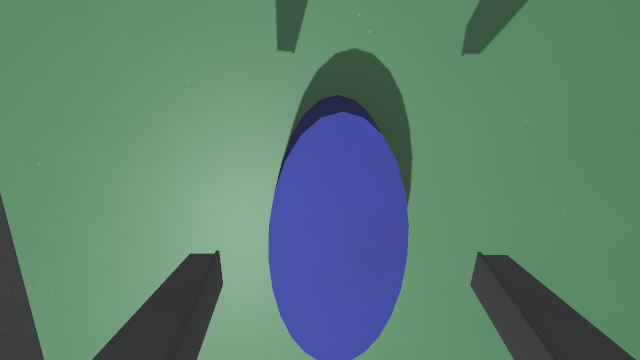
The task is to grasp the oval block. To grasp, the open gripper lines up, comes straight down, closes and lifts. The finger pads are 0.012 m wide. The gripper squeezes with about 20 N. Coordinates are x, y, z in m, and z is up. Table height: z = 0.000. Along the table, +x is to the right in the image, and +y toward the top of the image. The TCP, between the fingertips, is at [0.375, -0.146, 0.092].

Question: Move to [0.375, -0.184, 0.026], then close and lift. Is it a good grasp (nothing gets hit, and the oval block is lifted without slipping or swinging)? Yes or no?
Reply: Yes

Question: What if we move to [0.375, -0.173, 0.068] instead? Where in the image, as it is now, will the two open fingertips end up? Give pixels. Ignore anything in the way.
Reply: [244, 287] and [435, 287]
